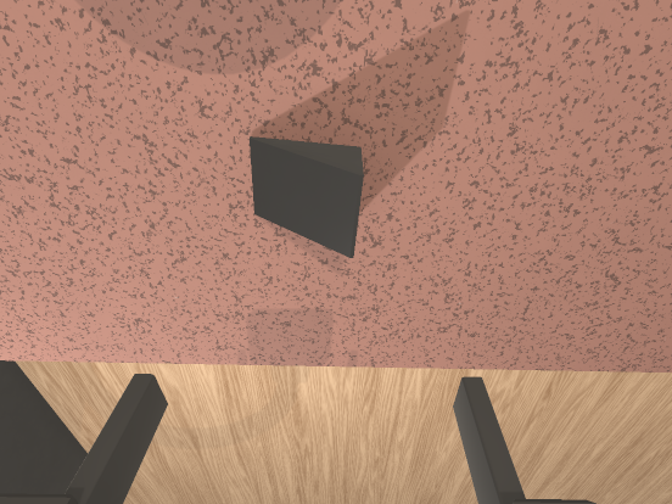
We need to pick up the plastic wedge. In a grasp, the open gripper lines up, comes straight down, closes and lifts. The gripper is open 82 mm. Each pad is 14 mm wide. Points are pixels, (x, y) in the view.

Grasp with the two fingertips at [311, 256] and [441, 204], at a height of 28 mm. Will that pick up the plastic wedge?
No.
